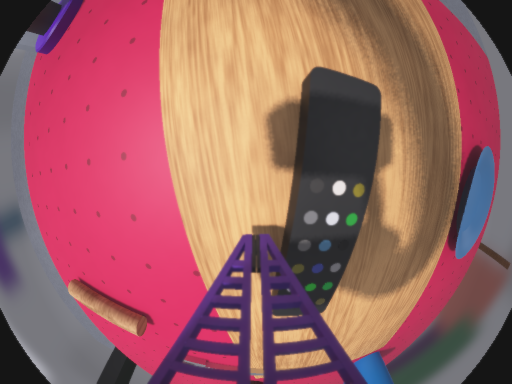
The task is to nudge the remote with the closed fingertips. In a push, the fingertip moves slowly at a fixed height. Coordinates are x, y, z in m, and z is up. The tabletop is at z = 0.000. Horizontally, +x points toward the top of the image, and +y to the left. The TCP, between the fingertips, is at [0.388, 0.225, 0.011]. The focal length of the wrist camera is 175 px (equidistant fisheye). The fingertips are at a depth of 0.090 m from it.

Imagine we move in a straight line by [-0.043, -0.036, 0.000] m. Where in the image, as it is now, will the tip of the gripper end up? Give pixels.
[309, 289]

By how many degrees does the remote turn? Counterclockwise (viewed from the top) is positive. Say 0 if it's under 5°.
19
